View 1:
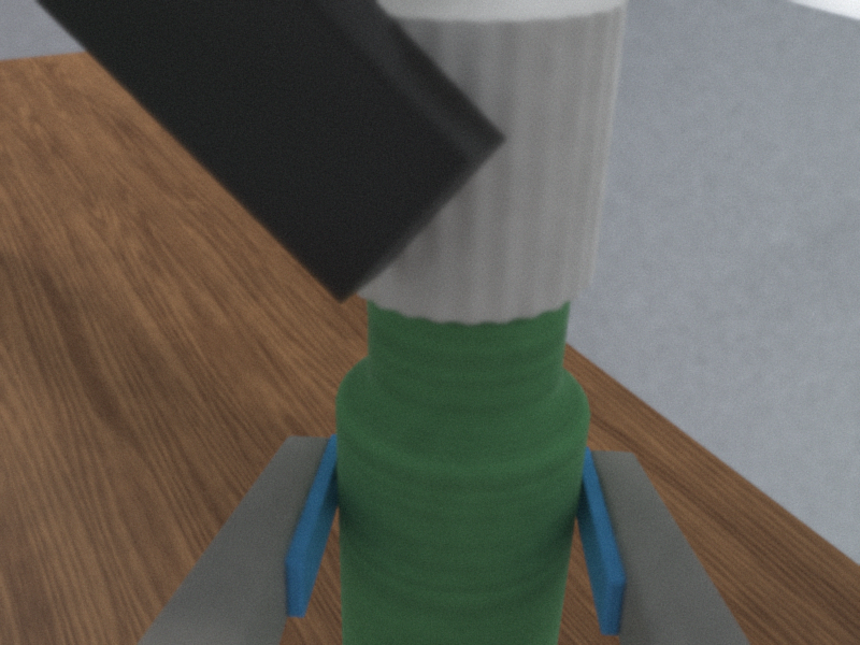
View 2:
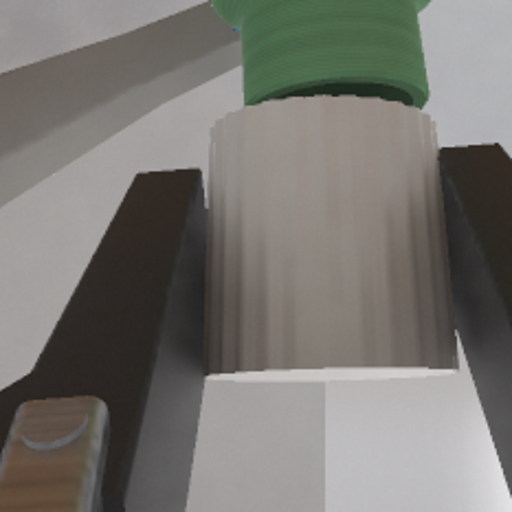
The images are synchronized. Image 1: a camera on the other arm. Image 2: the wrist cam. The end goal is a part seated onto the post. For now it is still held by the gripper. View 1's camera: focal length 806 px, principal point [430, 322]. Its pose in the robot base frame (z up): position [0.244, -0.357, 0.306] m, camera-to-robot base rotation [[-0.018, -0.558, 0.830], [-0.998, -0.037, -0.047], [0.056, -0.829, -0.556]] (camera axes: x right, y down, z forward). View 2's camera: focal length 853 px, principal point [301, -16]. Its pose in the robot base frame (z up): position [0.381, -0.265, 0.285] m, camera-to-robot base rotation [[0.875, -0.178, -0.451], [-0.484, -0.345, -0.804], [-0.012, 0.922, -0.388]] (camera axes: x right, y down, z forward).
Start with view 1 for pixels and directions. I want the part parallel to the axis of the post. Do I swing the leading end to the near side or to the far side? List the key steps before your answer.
If it were straight, the part would be seen about 67° from end-on
It's seen about 64° from end-on
Its back end leans 67 - 64 = 3° to the near side, so its leading end points to the far side
Final answer: near side
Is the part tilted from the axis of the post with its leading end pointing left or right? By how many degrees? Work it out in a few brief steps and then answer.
Leading end at [465, 259]
20 mm back along its center line: [470, 90]
If it were straight, that would be at [475, 88]
The difference has a component of 3.9 px left
At about 9.3 px/mm, that's 3.9 / 9.3 = 0.4 mm
Its back end leans asin(0.4 / 20) = 1° that way, so its leading end points right
Final answer: 1° right
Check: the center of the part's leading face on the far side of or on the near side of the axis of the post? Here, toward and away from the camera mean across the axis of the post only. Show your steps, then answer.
View 1: leading end at [465, 259], post at [469, 276]
View 2: leading end at [322, 133], post at [337, 109]
Let g be the gap along the axis, d the offset away from view 1's camera, and s the offset to the right in view 1
s ≈ -0.6 mm
In view 1 it looks 1.9 mm out along the axis: 0.91 g + 0.41 d = 1.9
In view 2 it looks -2.3 mm across the axis (right is positive): 0.94 d + 0.34 s = -2.3
Solving: g = 3.1 mm, d = -2.2 mm
Final answer: near side
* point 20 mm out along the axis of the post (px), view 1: [478, 113]
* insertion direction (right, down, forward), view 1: [-0.03, 0.89, 0.46]
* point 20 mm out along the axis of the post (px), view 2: [351, 261]
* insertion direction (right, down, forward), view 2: [-0.07, -0.89, 0.45]
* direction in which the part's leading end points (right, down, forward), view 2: [-0.02, -0.89, 0.46]
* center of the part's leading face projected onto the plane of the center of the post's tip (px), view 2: [320, 111]
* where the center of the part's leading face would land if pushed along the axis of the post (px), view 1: [464, 283]
